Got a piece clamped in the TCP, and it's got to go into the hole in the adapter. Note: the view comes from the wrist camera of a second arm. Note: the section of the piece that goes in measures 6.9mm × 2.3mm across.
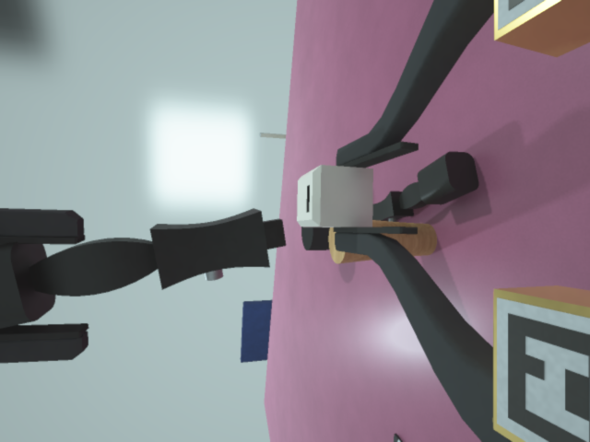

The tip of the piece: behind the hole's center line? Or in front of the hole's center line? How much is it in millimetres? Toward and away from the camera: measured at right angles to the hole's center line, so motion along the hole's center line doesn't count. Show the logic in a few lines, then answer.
Leading end at [283, 232], hole at [308, 198]
Gap along the axis ≈ 6.9 mm
Pushed straight in, it lands at [309, 232]
Its miss has a component of 2.3 px toward the viewer
Scale that way ≈ 1.09 px/mm
Offset = 2.3 / 1.09 = 2.1 mm
Answer: in front, 2.1 mm
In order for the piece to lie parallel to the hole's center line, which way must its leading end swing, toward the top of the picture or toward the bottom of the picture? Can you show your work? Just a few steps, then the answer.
Leading end at [283, 232]
50 mm back along its center line: [58, 273]
If it were straight, that would be at [56, 227]
The difference has a component of 45.0 px toward the bottom of the picture
At about 4.64 px/mm, that's 45.0 / 4.64 = 9.7 mm
Its rear end leans asin(9.7 / 50) = 11° that way, so its leading end points toward the top of the picture
Answer: down
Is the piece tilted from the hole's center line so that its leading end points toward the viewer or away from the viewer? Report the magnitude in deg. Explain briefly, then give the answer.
If it were straight, the piece would be seen about 78° from end-on
It's seen about 78° from end-on
Its rear end leans 78 - 78 = 0°
Answer: 0°
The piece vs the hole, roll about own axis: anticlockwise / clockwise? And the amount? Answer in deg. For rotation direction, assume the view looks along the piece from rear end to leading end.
clockwise, 7°
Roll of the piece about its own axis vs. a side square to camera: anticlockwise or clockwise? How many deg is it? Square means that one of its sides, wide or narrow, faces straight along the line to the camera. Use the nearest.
clockwise, 9°
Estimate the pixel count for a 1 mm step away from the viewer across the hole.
1.1
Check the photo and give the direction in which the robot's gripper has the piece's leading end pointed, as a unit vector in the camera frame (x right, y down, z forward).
[0.95, -0.17, 0.25]
